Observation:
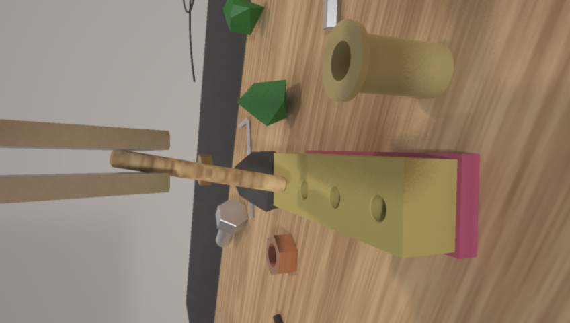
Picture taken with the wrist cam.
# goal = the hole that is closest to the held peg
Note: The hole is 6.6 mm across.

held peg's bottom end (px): (285, 185)
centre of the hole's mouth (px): (303, 189)
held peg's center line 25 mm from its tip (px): (214, 173)
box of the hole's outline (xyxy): [299, 180, 307, 199]
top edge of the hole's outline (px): (303, 180)
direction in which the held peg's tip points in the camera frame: [0.95, 0.17, 0.26]
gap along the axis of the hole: 7.1 mm
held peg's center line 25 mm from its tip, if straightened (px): (214, 187)
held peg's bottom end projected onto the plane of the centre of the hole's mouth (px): (304, 184)
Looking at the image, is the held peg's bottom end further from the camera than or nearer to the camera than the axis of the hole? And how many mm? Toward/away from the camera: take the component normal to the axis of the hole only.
nearer, 0.5 mm
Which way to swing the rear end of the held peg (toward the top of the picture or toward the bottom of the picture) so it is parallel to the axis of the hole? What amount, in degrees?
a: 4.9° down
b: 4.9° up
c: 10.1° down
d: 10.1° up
c
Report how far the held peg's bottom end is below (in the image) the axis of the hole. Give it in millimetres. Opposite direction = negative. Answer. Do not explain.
-1.8
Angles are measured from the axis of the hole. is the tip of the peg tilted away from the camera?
no
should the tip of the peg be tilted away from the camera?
yes
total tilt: 11.5°
